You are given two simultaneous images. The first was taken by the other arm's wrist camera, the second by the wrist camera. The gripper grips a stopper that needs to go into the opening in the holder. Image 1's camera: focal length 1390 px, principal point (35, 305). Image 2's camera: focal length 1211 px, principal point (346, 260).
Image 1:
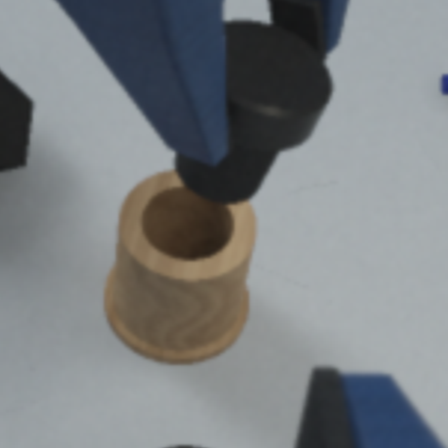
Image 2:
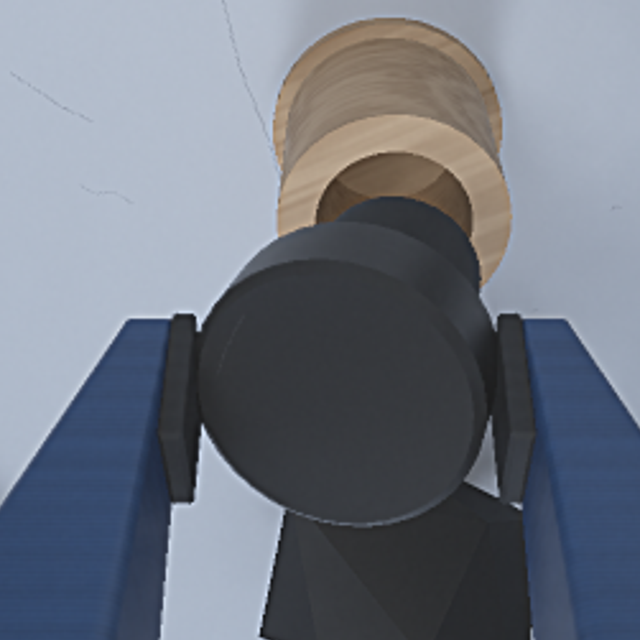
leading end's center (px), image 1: (217, 171)
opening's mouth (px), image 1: (187, 222)
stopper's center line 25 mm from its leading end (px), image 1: (259, 77)
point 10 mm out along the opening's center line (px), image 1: (192, 194)
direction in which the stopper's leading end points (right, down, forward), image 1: [-0.22, 0.64, 0.73]
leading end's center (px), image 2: (398, 273)
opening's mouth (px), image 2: (394, 224)
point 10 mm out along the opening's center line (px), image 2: (397, 262)
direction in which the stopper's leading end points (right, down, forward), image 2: [0.25, -0.40, 0.88]
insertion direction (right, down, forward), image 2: [0.00, -0.49, 0.87]
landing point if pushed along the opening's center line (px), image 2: (392, 190)
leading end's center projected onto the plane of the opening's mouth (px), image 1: (206, 233)

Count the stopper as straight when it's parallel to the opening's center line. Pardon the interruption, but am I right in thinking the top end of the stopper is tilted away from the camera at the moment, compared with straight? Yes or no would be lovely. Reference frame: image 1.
Yes

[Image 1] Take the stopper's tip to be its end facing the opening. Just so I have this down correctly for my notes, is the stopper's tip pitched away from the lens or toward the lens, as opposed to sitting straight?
Toward

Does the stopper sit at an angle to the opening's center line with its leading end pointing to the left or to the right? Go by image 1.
left

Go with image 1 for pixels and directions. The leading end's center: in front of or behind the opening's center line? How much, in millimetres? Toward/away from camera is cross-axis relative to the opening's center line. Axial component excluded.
in front, 2.1 mm
